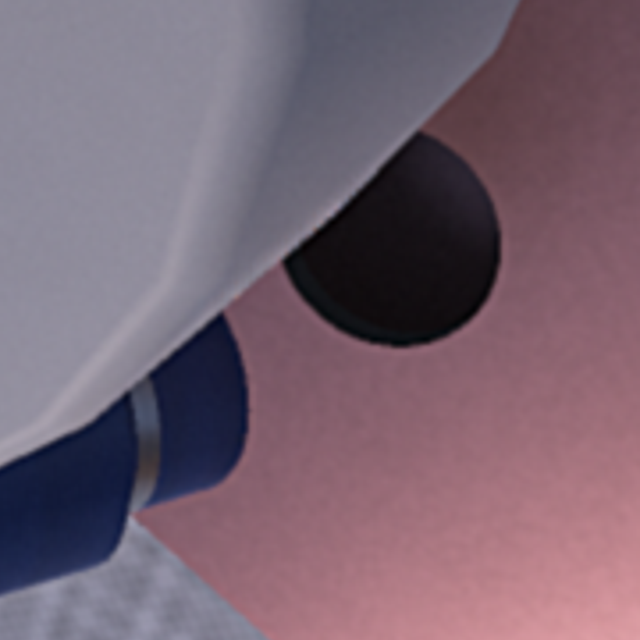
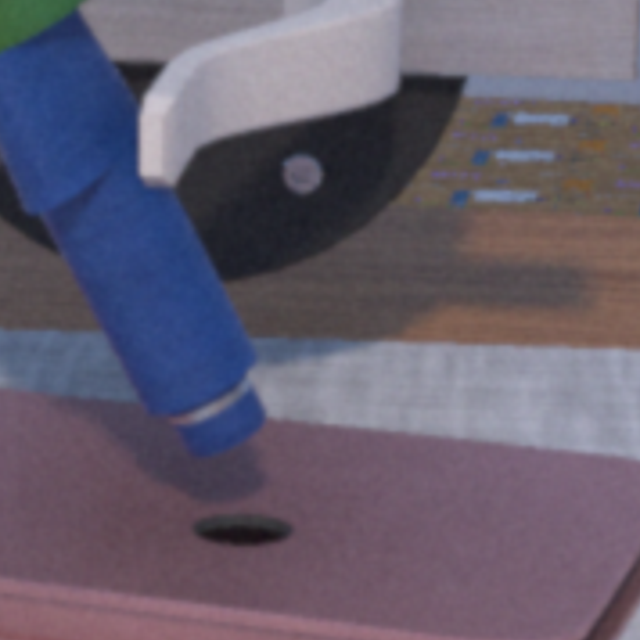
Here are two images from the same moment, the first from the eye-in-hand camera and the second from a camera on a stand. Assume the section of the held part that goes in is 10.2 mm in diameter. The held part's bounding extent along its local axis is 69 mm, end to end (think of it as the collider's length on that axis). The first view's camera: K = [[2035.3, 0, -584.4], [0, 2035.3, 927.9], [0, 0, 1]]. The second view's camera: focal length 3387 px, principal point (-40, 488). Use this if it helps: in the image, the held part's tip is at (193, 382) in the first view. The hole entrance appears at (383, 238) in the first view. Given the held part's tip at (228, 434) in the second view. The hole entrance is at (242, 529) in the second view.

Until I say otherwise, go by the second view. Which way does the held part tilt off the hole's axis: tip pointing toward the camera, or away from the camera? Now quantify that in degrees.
Away, 3°
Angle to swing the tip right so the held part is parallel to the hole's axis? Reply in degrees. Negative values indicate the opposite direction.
-27
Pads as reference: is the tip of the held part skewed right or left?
Right
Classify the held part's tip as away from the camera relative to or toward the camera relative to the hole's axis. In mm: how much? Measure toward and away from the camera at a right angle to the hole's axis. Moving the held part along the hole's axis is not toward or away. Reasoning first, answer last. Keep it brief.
The second view: tip at (228, 434), hole at (242, 529)
The first view: tip at (193, 382), hole at (383, 238)
Let g be the gap along the axis, d the offset away from the second view's camera, and s the offset to the right in the second view
s ≈ -1.8 mm
In the second view it looks 10.7 mm out along the axis: 0.95 g + 0.33 d = 10.7
In the first view it looks 9.9 mm out along the axis: 0.63 g - 0.69 d - 0.36 s = 9.9
Solving: g = 12.1 mm, d = -2.4 mm
=> Toward, 2.4 mm
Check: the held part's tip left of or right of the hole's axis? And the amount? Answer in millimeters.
Left, 1.8 mm
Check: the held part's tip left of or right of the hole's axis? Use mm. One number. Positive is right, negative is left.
-1.8
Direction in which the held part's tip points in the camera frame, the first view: [0.95, -0.30, 0.06]
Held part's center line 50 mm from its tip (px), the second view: (26, 47)
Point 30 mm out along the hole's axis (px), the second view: (247, 276)
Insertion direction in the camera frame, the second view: [0.01, 0.95, 0.32]
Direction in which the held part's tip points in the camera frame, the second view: [0.46, 0.84, 0.29]
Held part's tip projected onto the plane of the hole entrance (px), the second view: (226, 535)
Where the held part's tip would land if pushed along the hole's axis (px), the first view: (336, 263)
